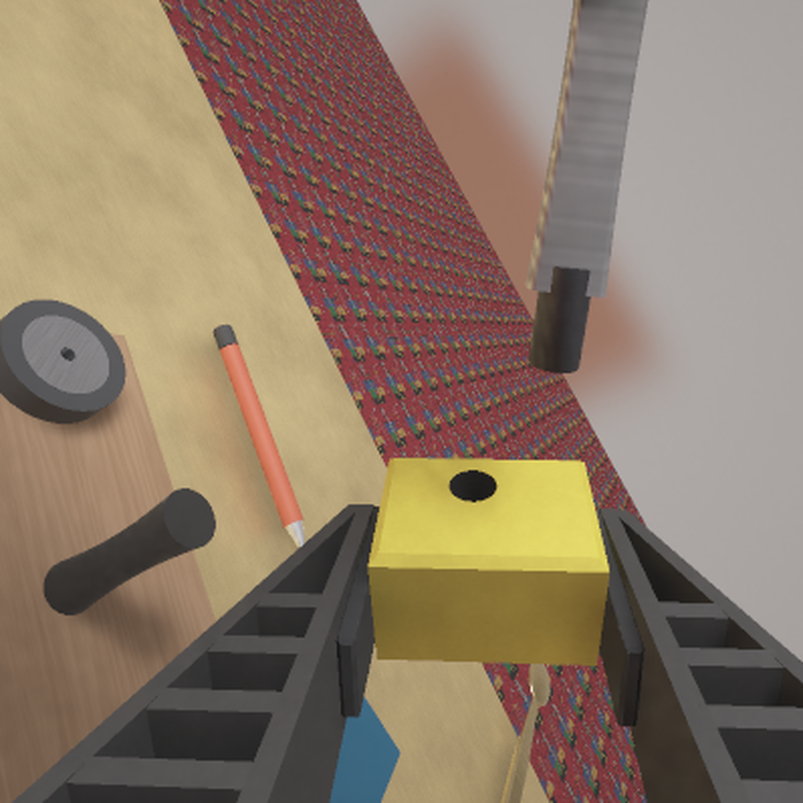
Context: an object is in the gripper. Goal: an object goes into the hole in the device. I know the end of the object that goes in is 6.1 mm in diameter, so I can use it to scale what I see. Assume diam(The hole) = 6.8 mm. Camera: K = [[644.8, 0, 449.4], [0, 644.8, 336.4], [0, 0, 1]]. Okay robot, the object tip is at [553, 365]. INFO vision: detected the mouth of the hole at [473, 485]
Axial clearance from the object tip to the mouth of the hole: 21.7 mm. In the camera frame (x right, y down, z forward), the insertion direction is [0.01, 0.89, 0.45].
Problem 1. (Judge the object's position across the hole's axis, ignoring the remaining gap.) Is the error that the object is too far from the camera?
No
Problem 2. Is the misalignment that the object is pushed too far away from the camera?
No
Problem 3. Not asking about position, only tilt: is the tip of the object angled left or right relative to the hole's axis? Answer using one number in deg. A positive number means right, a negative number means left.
-5
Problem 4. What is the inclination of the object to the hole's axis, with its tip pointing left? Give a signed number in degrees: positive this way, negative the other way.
5
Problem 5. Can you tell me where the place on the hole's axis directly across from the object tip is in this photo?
[473, 350]
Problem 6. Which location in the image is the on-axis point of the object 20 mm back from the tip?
[579, 196]
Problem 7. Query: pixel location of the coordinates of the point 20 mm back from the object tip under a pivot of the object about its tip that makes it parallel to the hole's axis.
[564, 201]
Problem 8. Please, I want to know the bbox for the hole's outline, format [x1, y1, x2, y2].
[449, 470, 496, 501]
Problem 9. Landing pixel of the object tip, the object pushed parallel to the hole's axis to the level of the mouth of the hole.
[543, 504]
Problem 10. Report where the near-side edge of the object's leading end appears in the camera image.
[555, 373]
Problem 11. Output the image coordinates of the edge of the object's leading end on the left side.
[528, 361]
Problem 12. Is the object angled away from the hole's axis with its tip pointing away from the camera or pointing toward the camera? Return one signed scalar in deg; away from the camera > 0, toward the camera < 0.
-12
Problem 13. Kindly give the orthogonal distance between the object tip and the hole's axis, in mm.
10.3
